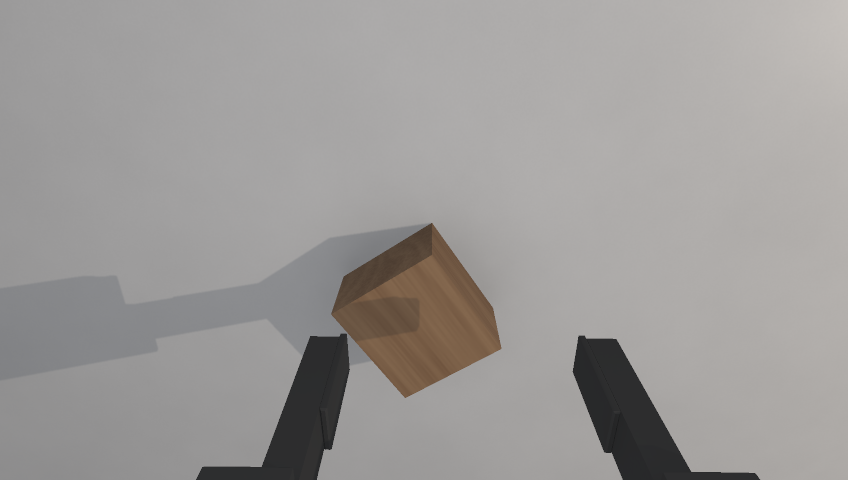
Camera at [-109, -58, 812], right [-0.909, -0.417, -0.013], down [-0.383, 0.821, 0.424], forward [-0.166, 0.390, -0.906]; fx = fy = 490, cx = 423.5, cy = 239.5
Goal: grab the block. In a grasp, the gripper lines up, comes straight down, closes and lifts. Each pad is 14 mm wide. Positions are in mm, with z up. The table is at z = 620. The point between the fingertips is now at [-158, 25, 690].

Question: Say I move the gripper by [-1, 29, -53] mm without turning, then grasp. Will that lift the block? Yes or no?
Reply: Yes

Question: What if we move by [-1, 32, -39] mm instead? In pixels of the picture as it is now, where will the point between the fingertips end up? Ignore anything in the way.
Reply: [423, 350]

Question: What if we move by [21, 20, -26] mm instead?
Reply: [382, 327]

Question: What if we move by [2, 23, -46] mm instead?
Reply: [425, 319]

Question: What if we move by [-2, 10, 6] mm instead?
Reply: [452, 391]
